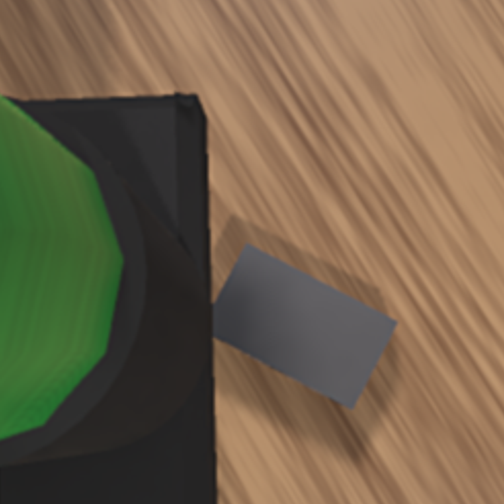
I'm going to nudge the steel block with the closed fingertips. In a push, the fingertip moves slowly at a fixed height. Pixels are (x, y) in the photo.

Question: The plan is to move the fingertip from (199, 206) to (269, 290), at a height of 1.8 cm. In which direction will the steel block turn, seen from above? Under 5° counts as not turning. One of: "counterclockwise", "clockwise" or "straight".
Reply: straight
